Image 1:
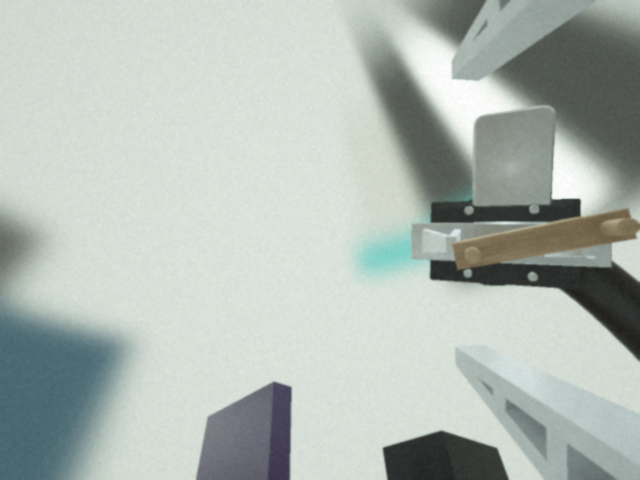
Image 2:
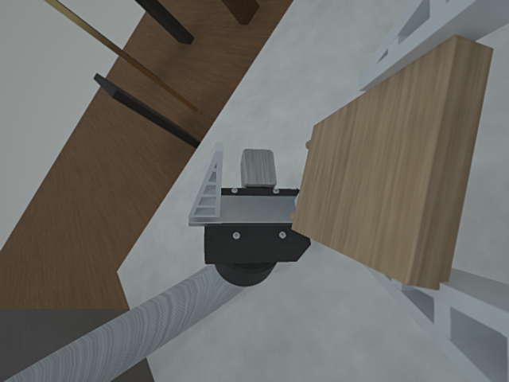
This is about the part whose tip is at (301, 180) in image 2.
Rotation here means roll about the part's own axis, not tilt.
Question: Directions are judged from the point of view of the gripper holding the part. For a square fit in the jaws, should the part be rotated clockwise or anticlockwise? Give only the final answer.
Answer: anticlockwise
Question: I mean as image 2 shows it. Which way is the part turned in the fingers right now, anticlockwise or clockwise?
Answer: clockwise
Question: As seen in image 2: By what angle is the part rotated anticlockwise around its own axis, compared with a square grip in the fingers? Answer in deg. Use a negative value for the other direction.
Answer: -14
